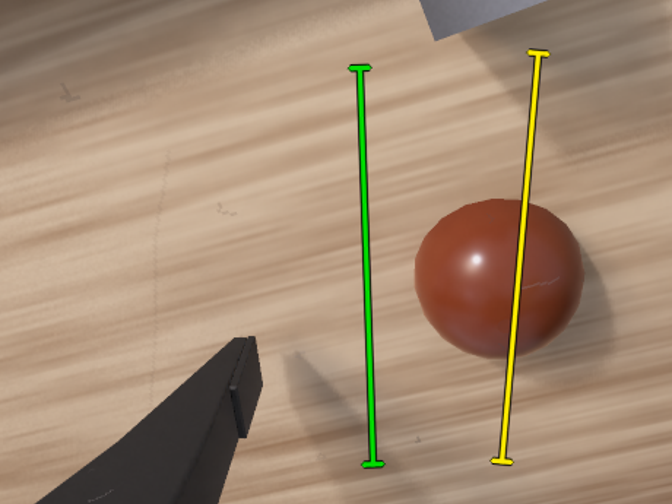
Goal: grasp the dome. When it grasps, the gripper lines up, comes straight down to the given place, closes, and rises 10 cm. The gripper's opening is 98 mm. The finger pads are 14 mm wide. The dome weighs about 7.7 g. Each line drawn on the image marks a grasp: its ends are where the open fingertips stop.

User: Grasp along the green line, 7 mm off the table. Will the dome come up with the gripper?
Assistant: No.
